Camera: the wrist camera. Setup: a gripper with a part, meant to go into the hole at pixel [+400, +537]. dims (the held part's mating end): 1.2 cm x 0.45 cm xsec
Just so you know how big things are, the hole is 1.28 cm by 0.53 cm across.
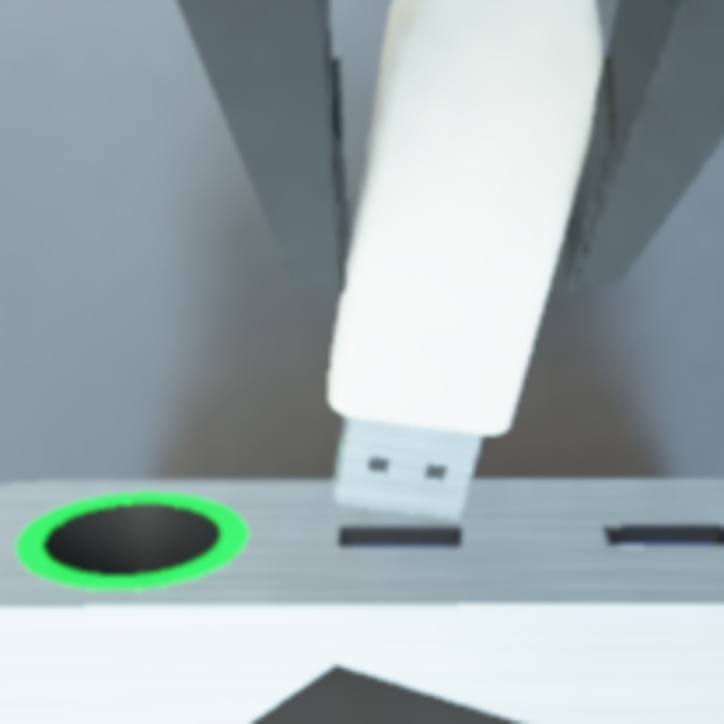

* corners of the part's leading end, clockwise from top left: (334,472), (458,488), (459,521), (333,505)
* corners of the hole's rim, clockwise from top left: (339,526), (461,526), (462,547), (337,548)
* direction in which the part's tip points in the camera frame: [-0.17, 0.61, 0.78]
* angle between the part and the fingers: 31°
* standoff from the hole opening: 9 mm
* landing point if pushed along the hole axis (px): (397,584)
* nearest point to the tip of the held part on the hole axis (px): (399,453)
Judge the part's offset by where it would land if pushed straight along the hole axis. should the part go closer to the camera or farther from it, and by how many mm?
farther from the camera, 11 mm
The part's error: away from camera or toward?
Toward the camera.
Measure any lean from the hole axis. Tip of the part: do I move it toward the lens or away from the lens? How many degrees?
Toward the lens, 20°
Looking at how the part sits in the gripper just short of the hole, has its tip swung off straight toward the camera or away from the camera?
Its tip has swung 20° away from the camera.
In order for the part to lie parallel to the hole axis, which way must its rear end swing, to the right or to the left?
left
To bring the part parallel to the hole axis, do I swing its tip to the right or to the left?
right
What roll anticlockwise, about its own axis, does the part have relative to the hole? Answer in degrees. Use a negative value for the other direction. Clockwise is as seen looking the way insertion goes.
1
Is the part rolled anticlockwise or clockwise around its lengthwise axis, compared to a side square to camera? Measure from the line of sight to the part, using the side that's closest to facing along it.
anticlockwise
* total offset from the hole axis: 11 mm
